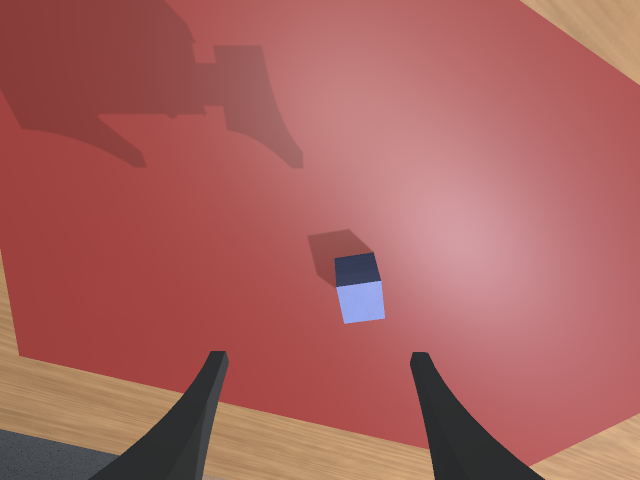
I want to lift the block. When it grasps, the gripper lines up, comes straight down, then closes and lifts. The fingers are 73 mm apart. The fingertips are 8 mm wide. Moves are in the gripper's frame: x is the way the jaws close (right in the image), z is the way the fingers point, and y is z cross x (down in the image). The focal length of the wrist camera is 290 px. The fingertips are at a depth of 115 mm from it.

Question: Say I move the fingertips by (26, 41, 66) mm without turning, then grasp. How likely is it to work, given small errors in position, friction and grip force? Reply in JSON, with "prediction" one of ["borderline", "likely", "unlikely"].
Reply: {"prediction": "borderline"}

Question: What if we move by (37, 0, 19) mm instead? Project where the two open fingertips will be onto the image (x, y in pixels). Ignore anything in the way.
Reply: (320, 319) and (481, 320)

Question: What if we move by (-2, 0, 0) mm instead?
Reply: (222, 356) and (405, 357)

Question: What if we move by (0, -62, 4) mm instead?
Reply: (194, 212) and (445, 214)

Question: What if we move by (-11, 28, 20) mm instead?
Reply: (225, 354) and (368, 355)

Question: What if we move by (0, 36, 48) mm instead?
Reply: (259, 322) and (379, 323)
